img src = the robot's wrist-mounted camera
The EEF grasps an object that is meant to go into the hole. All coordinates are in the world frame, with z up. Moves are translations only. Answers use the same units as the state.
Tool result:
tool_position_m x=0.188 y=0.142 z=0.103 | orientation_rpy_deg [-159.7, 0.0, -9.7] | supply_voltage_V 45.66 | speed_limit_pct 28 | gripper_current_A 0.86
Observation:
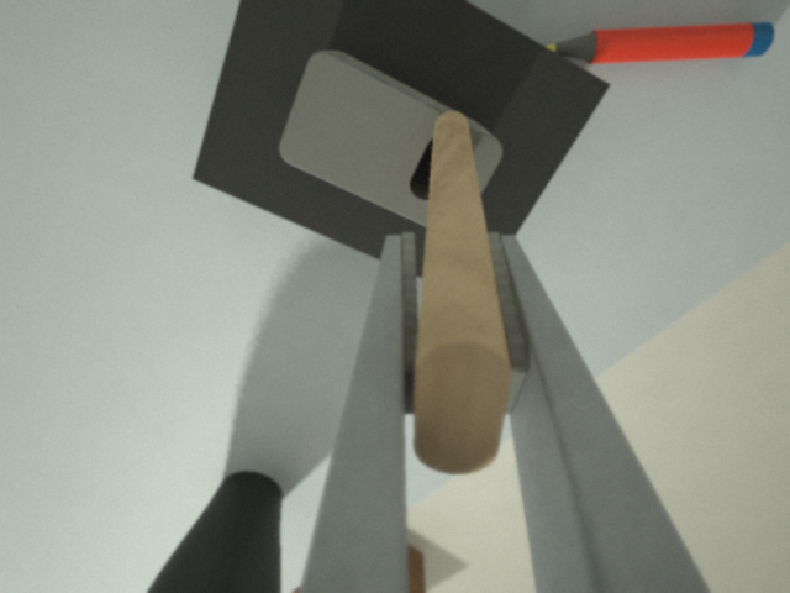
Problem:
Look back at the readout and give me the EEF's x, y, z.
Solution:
x=0.188 y=0.142 z=0.103
